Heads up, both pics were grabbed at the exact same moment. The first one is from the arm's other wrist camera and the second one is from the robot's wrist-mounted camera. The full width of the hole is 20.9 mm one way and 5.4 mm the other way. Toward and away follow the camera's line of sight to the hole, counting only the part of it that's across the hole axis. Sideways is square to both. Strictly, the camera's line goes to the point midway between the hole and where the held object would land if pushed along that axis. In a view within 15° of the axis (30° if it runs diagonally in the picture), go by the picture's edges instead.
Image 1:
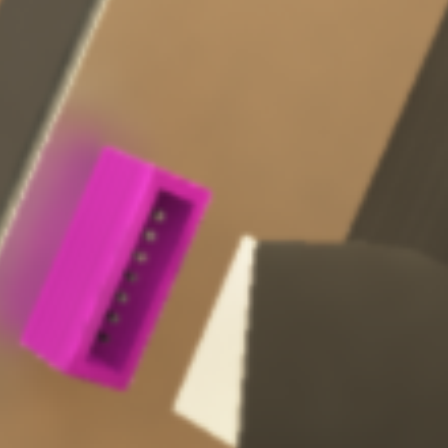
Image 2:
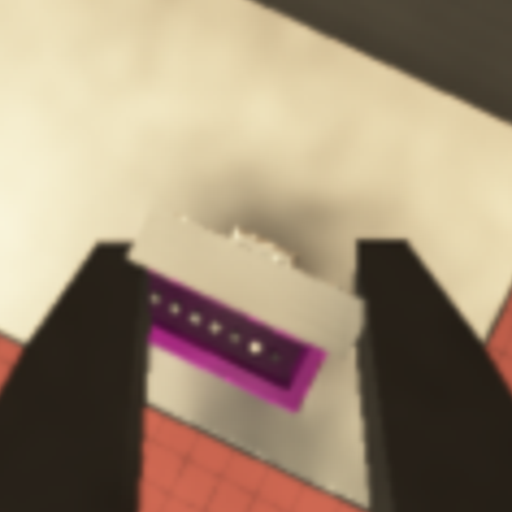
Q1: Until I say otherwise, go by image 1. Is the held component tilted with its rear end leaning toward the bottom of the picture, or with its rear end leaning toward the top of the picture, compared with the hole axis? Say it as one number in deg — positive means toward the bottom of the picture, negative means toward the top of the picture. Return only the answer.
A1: -1
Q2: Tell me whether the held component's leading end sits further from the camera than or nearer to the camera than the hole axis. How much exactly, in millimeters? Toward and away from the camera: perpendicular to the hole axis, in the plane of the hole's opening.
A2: Further, 7.7 mm
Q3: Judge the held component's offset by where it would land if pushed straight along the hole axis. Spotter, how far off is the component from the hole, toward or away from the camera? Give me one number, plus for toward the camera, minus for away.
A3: -7.7 mm
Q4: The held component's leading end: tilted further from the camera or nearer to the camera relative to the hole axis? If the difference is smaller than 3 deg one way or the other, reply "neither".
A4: neither
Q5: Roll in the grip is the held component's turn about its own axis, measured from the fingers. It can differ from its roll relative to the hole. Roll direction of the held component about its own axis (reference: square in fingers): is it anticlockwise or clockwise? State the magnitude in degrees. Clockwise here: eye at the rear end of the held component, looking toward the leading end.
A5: Clockwise, 26 deg
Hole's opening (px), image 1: [140, 282]
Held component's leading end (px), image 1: [223, 327]
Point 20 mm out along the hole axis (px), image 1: [245, 340]
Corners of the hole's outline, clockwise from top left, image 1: [159, 187], [195, 203], [121, 374], [83, 362]
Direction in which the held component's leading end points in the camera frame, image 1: [-0.59, -0.27, 0.76]
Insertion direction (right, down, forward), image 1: [-0.57, -0.28, 0.77]
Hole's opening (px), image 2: [214, 329]
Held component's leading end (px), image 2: [251, 274]
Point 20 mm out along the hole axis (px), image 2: [209, 347]
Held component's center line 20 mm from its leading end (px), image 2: [249, 280]
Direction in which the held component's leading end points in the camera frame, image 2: [0.02, 0.03, 1.00]
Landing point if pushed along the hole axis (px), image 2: [251, 270]
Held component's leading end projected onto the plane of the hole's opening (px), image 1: [187, 307]
